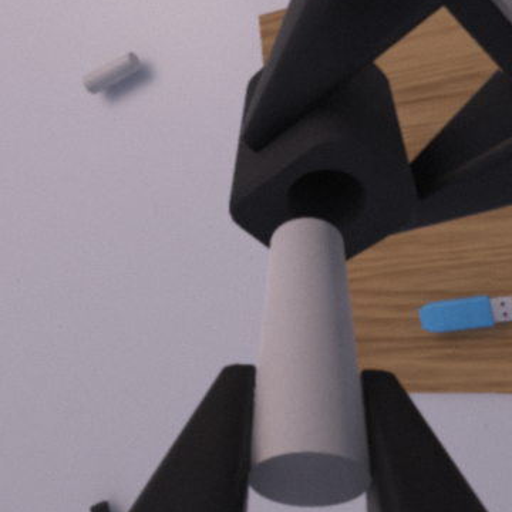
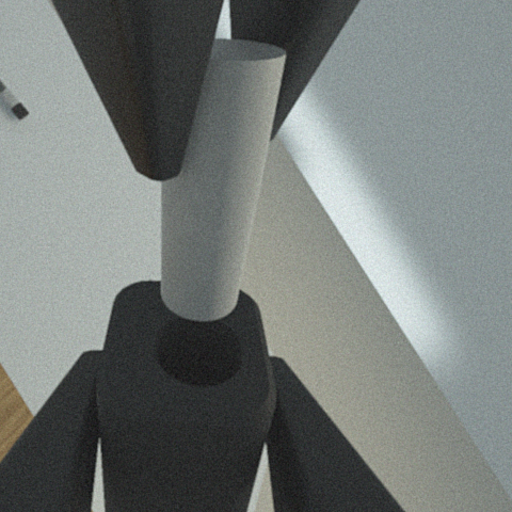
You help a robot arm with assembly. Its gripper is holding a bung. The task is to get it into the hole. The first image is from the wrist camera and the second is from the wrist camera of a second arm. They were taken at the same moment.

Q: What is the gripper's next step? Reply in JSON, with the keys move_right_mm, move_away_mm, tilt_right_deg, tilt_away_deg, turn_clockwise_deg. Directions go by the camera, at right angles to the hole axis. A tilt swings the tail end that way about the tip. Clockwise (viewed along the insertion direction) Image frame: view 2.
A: {"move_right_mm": 0.9, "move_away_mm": -5.4, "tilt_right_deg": 0, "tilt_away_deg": 0, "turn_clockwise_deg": 0}

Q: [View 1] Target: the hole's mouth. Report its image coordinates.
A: (326, 200)

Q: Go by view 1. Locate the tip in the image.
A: (307, 244)

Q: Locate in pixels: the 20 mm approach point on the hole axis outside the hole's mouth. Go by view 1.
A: (330, 281)

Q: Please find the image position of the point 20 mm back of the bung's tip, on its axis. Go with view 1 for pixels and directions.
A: (307, 336)

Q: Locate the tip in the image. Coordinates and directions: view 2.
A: (198, 293)

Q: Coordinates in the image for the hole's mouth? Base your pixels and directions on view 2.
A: (198, 347)

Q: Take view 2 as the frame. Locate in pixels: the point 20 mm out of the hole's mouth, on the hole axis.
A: (208, 256)

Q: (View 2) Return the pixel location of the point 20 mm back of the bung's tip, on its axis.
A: (208, 195)

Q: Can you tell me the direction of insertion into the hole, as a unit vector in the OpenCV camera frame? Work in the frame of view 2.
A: [-0.03, 0.87, 0.50]

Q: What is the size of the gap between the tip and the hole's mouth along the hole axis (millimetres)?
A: 7.7

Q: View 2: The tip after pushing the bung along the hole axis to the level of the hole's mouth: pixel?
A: (195, 324)

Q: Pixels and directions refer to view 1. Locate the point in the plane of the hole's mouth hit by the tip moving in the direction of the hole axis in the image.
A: (306, 216)
